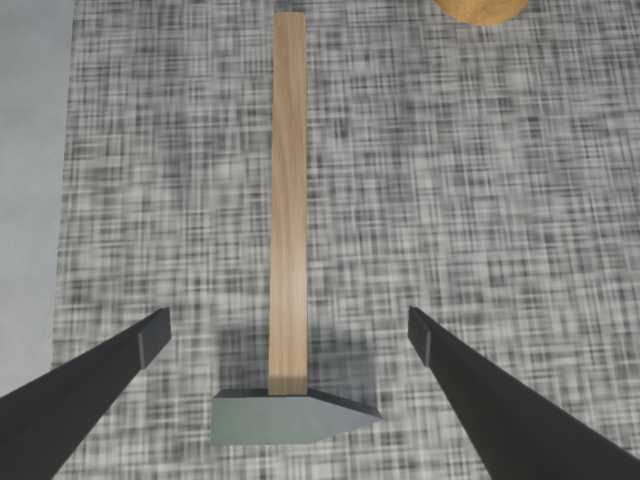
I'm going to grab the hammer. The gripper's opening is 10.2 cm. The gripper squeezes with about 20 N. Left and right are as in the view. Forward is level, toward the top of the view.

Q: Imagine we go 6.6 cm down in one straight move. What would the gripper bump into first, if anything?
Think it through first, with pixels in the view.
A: Path of the gripper's tip: [290, 322] to [296, 317]
Height above the table: 3.8 cm to -2.8 cm
After 3.7 cm, a finger hits the table at [392, 331].
Answer: The table
